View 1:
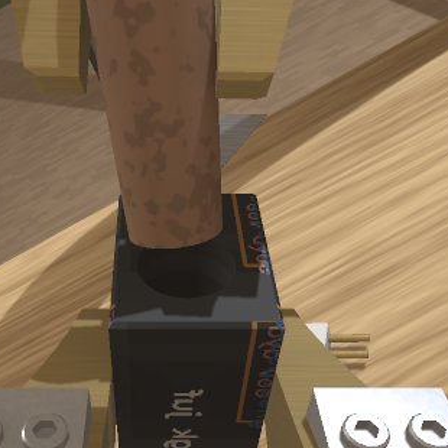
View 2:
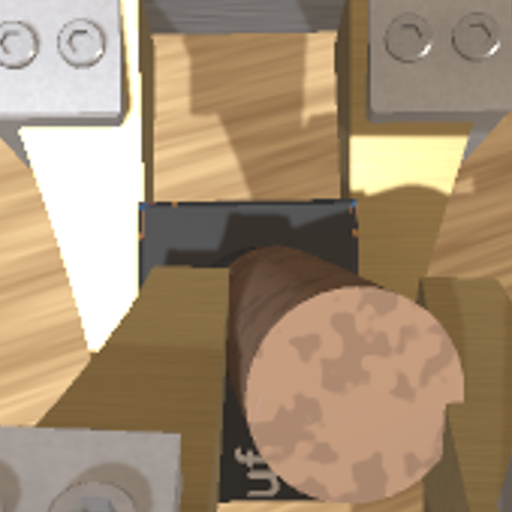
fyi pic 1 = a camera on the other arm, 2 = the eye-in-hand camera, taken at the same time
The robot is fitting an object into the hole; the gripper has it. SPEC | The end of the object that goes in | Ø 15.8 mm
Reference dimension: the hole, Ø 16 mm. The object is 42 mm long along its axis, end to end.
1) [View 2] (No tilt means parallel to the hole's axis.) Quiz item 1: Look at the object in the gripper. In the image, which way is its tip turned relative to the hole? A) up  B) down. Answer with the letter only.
A

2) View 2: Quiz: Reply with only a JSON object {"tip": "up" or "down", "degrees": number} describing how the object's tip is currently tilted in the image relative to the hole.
{"tip": "up", "degrees": 16.4}

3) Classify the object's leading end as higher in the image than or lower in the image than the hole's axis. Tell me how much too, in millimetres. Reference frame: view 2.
lower, 0.4 mm

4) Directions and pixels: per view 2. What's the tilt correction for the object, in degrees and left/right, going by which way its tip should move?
7.1° right

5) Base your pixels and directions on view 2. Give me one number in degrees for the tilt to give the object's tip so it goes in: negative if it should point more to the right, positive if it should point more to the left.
-7.1°

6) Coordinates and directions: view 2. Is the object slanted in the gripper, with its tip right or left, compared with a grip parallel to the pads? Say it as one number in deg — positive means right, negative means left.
-7.7

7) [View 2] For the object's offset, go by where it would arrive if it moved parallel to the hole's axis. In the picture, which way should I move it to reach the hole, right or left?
left

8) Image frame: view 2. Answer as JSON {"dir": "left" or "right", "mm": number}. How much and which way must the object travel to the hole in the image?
{"dir": "left", "mm": 1.8}
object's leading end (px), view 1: x=175, y=230
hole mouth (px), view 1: x=185, y=264
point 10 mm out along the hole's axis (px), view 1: x=188, y=212
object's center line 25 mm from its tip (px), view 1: x=156, y=51
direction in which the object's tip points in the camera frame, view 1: [0.12, 0.86, 0.49]
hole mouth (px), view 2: x=258, y=315
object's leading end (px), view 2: x=275, y=311
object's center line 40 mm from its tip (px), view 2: x=350, y=391
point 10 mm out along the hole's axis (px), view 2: x=258, y=303
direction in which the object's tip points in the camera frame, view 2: [-0.11, -0.17, 0.98]
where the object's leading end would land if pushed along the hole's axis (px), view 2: x=274, y=318
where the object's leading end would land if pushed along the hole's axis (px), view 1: x=174, y=262
